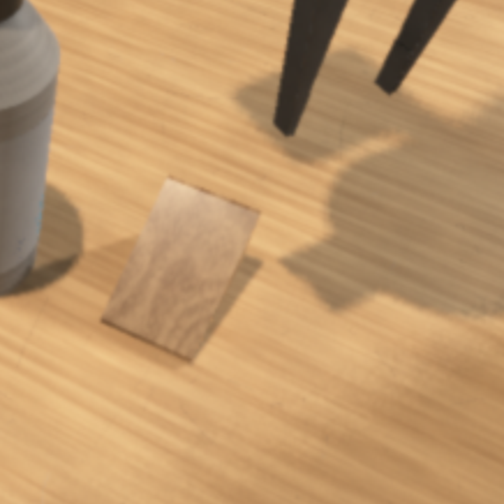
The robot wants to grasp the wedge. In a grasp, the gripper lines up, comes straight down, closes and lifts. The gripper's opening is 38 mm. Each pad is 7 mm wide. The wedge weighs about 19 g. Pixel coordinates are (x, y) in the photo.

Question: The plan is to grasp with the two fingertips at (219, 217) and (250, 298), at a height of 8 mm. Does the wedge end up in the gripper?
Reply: No.
